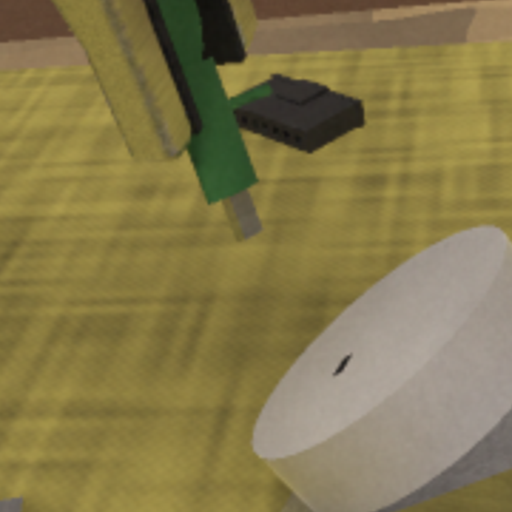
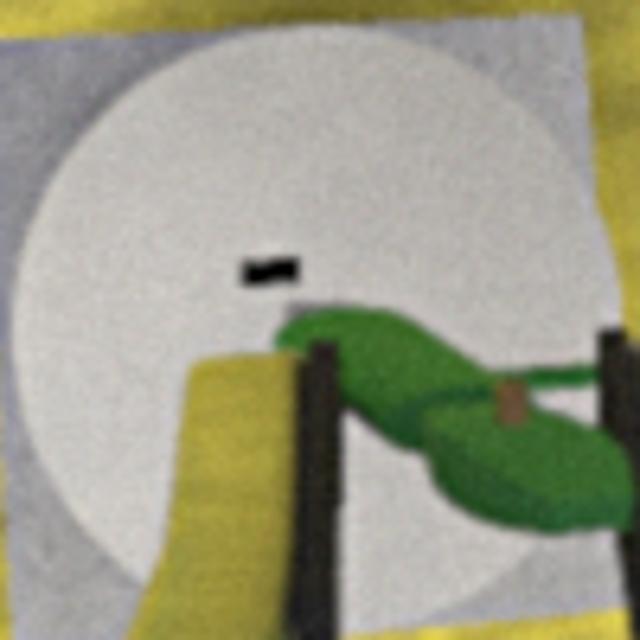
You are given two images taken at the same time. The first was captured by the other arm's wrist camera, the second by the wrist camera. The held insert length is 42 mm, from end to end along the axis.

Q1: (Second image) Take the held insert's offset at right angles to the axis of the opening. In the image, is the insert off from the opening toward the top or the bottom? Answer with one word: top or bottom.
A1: bottom

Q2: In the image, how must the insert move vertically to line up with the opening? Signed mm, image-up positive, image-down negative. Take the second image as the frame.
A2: +4 mm

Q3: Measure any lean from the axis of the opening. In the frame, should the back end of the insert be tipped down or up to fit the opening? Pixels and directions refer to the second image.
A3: up

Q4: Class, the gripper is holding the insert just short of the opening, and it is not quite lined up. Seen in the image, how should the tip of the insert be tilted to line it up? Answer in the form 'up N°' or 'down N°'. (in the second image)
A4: down 16°

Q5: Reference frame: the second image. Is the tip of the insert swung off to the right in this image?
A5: No.

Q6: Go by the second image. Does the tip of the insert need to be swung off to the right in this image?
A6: Yes.

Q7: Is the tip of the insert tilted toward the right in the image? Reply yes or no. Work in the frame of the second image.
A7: no
